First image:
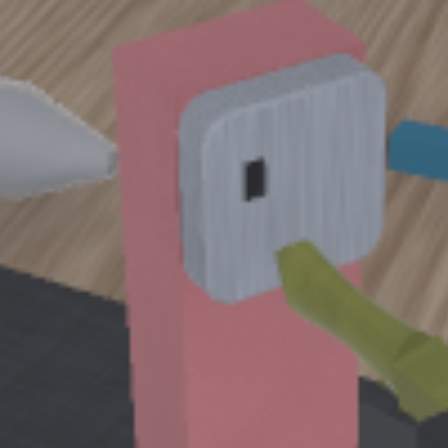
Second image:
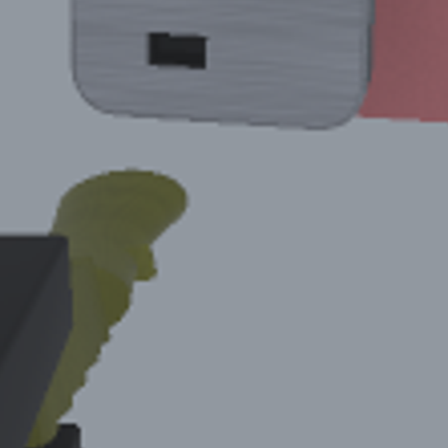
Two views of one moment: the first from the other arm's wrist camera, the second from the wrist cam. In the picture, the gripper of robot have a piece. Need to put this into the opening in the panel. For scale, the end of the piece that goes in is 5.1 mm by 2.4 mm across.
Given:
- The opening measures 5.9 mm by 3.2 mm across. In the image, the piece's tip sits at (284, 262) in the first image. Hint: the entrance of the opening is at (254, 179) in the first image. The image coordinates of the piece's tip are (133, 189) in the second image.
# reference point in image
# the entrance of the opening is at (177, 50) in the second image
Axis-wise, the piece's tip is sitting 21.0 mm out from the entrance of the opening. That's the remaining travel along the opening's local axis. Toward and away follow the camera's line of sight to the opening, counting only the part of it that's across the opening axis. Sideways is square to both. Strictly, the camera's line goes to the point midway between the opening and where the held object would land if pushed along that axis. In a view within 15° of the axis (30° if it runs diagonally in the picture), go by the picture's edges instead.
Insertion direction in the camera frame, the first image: [-0.51, -0.49, 0.71]
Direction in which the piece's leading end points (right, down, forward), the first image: [-0.54, -0.48, 0.69]
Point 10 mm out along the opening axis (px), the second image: (157, 78)
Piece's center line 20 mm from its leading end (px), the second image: (85, 261)
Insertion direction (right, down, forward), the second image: [0.08, -0.32, 0.94]
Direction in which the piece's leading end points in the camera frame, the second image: [0.07, -0.28, 0.96]
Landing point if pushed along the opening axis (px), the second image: (176, 121)
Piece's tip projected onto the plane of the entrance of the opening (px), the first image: (206, 194)
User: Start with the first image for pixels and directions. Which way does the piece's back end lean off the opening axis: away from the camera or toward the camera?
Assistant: Away
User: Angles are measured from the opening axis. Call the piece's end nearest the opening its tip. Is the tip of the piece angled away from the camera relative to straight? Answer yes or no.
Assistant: no
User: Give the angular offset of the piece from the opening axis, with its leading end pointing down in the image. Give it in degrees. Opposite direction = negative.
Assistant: 1
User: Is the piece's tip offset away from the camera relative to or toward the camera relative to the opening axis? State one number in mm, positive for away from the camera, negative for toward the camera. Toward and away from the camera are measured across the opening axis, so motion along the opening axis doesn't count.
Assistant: -5.2
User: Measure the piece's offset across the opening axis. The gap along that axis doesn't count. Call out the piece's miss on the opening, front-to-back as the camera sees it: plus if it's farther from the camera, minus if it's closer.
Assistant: -5.2 mm
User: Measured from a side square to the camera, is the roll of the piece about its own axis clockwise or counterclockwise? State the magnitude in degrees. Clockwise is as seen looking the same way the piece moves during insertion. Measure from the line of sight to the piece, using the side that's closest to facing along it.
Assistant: Unclear from this view: somewhere between 42° clockwise and 3° clockwise. I'd look again from closer, or from another side.
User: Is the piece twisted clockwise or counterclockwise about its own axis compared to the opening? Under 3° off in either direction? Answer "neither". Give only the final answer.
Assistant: Counterclockwise
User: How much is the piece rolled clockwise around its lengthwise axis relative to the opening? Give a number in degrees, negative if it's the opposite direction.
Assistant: -13
